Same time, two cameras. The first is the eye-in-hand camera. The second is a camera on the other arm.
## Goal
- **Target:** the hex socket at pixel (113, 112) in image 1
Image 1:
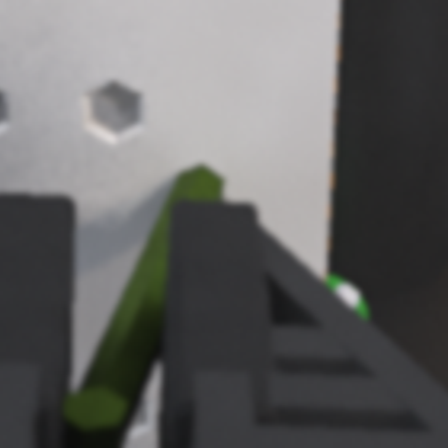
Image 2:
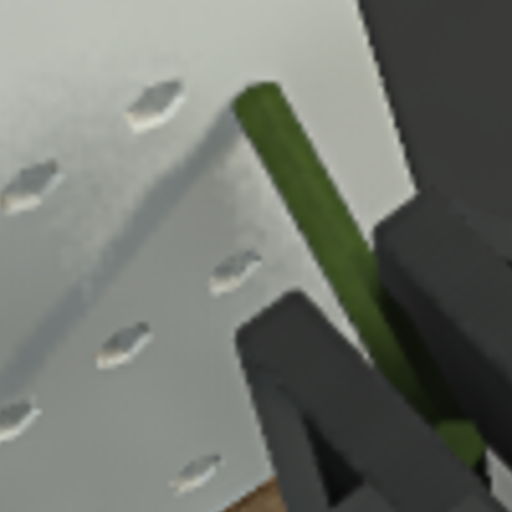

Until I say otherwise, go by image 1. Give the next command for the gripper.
Tilt the gripped Allen key's tail end 8° right, pivoting on its tip. Roll it 4° counterclockwise, as seen from its tail end. Shift the gripped Allen key 8.2 mm left and 4.8 mm towards the camera. Then slide it straight in.
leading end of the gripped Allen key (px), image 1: (201, 185)
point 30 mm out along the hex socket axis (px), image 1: (62, 310)
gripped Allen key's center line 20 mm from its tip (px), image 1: (145, 313)
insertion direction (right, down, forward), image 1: [0.12, -0.54, 0.83]
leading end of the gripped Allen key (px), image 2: (254, 96)
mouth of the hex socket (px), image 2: (156, 105)
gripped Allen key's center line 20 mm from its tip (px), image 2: (368, 300)
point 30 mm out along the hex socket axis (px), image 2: (382, 396)
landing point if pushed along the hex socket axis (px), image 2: (251, 92)
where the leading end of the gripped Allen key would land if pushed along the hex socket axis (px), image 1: (202, 183)
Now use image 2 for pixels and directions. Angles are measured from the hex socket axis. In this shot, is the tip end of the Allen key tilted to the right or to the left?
It's tilted to the right.
